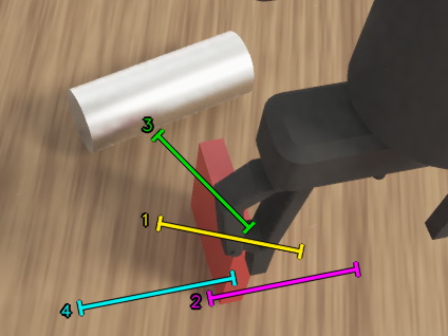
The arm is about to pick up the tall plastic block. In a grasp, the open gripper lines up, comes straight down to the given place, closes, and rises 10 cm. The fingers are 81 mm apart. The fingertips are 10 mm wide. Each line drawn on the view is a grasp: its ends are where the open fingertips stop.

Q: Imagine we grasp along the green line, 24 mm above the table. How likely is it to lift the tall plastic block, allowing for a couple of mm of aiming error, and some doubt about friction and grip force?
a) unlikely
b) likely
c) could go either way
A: a
